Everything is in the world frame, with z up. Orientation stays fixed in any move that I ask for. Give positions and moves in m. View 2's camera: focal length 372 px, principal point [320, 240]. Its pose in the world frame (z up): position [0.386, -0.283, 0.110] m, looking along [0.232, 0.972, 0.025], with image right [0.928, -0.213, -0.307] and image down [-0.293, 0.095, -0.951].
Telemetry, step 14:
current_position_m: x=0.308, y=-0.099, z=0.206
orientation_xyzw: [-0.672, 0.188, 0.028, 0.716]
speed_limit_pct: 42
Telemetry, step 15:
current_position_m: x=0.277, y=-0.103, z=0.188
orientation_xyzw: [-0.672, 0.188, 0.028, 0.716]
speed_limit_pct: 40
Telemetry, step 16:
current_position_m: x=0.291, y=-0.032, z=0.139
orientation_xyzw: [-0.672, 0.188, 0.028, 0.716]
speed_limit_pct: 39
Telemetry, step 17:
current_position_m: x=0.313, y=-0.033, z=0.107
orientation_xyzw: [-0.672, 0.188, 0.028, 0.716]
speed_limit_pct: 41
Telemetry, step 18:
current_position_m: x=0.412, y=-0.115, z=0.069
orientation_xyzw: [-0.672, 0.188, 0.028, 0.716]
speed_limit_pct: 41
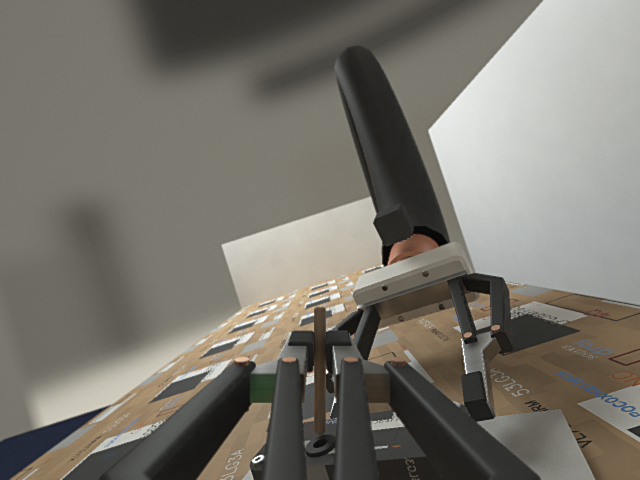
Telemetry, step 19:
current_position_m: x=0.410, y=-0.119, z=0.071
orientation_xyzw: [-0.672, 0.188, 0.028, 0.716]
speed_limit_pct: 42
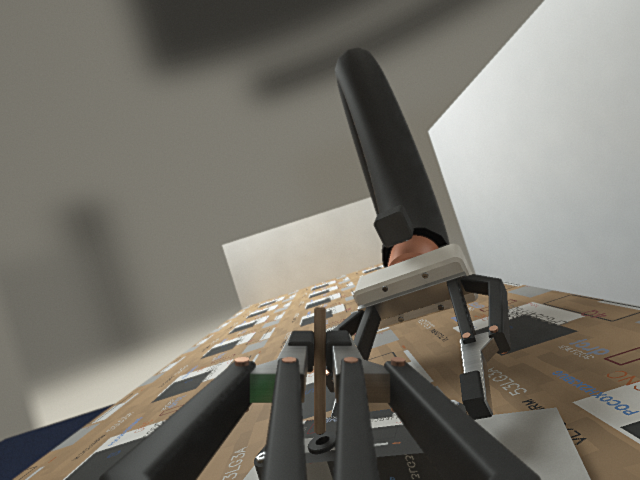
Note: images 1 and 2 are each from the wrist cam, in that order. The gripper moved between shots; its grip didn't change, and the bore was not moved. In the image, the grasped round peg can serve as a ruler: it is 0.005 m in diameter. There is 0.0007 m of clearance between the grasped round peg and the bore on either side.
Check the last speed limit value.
42%

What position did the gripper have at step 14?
x=0.308, y=-0.099, z=0.206
